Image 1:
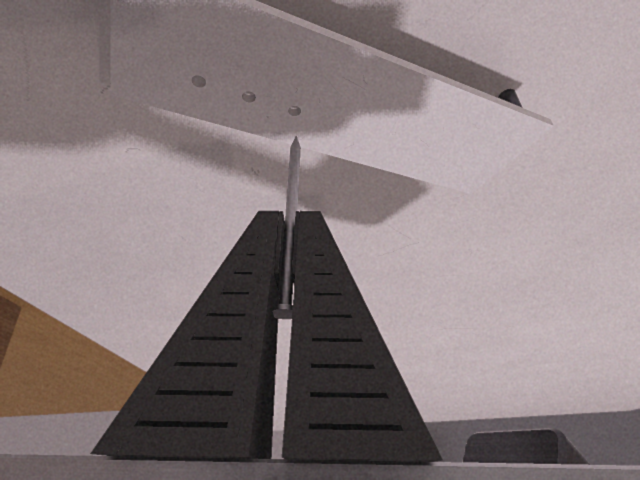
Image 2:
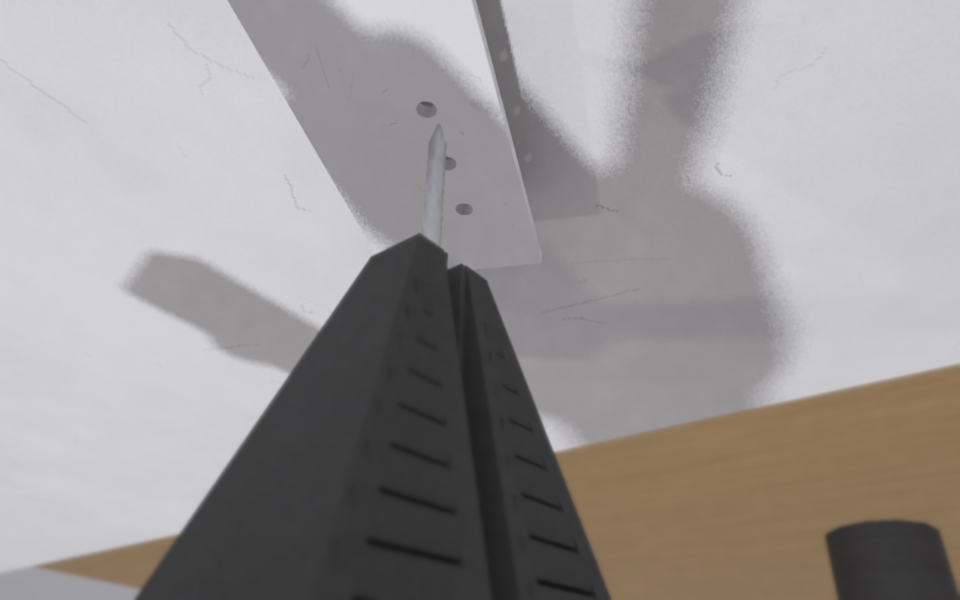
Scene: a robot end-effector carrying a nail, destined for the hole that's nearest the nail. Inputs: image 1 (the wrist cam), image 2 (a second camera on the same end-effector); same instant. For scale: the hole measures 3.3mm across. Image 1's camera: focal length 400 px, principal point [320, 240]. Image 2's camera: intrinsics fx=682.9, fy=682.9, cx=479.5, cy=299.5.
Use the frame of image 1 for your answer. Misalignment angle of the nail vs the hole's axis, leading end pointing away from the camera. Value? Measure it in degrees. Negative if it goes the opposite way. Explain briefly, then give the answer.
Leading end at [296, 136]
30 mm back along its center line: [289, 238]
If it were straight, that would be at [299, 238]
The difference has a component of 0.4 px further from the camera
At about 2.42 px/mm, that's 0.4 / 2.42 = 0.2 mm
Its tail end leans asin(0.2 / 30) = 0° that way
Answer: 0
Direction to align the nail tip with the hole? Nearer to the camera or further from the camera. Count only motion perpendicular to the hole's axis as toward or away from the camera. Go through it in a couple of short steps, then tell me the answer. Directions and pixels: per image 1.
Image 1: leading end at [296, 136], hole at [294, 111]
Image 2: leading end at [438, 124], hole at [426, 109]
Let g be the gap along the axis, d the offset away from image 1's camera, and s the offset to the right in image 1
s ≈ 0.2 mm
In image 1 it looks 6.1 mm out along the axis: 0.66 g + 0.75 d = 6.1
In image 2 it looks 1.7 mm out along the axis: 0.66 g - 0.54 d - 0.52 s = 1.7
Solving: g = 5.5 mm, d = 3.3 mm
Answer: nearer
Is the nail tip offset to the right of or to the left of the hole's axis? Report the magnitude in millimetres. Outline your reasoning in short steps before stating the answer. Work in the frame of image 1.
Leading end at [296, 136], hole at [294, 111]
Gap along the axis ≈ 5.5 mm
Pushed straight in, it lands at [295, 121]
Its miss has a component of 0.9 px to the right
Scale that way ≈ 3.92 px/mm
Offset = 0.9 / 3.92 = 0.2 mm
Answer: right, 0.2 mm
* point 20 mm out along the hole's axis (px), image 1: [296, 172]
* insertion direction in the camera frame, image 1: [-0.05, -0.86, 0.51]
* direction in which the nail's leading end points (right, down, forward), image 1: [0.02, -0.86, 0.51]
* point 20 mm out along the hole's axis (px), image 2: [411, 207]
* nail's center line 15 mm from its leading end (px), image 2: [433, 204]
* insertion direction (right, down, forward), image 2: [0.06, -0.83, 0.55]
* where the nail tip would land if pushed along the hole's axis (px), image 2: [442, 99]
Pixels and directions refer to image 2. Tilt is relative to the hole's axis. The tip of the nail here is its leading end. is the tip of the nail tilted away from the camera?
no
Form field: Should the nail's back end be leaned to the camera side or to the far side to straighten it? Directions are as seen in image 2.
The back end should be leaned 2° to the camera side.
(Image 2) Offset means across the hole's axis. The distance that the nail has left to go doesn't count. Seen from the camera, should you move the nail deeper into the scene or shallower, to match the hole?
Deeper
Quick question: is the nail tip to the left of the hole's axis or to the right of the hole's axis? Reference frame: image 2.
right
